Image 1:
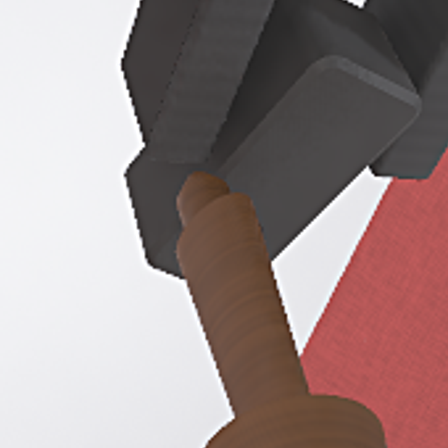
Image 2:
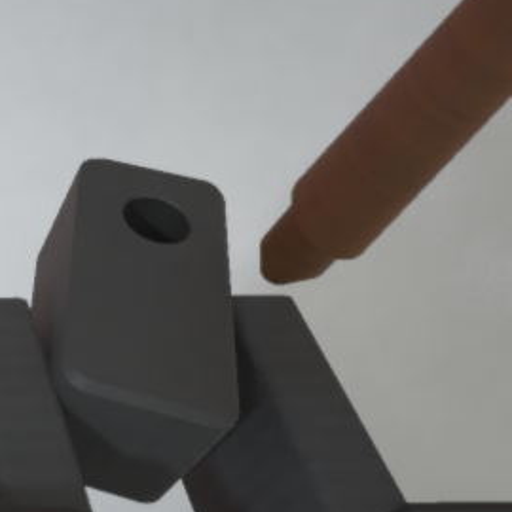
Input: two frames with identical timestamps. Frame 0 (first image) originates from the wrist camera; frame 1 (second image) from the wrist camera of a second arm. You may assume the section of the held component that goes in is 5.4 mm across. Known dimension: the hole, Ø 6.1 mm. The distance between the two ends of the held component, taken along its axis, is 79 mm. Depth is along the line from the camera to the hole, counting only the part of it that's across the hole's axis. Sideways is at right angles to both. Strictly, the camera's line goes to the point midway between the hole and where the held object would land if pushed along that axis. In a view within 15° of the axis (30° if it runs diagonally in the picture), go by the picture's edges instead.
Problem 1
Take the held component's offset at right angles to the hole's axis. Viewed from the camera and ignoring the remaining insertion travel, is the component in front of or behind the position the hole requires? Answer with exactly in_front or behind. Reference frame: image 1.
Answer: in_front
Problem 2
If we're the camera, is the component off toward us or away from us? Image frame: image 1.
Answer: toward us
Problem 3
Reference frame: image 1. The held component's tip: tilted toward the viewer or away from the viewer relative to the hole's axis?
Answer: Away
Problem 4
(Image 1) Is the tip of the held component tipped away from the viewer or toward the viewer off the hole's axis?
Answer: Away
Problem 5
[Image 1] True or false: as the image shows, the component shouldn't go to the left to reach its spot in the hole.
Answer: True
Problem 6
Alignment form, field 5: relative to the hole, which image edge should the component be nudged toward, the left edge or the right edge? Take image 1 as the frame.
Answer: Right edge
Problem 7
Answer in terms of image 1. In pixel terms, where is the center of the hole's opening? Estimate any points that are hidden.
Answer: (231, 236)
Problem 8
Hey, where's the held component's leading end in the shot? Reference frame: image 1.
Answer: (197, 180)
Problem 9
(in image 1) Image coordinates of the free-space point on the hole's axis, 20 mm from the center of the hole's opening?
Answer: (274, 365)
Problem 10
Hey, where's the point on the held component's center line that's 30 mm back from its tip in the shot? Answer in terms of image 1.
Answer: (263, 381)
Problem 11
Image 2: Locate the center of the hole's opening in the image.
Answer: (157, 218)
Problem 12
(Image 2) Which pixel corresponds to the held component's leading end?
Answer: (274, 274)
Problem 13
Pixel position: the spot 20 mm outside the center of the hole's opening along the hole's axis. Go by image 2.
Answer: (257, 53)
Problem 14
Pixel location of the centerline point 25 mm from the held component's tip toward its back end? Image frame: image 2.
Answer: (475, 57)
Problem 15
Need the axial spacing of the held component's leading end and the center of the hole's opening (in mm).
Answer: 1.4 mm
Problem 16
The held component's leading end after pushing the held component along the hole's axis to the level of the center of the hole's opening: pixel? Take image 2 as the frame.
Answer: (266, 284)
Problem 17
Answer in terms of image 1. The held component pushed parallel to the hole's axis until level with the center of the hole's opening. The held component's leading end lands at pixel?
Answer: (194, 172)
